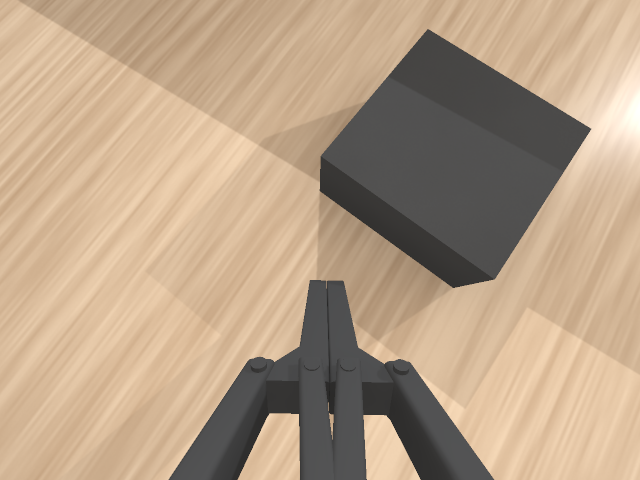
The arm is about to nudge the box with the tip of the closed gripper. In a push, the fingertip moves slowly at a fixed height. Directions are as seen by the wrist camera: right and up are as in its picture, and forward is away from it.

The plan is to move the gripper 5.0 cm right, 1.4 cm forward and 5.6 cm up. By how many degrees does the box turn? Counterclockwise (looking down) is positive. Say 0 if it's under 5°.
0
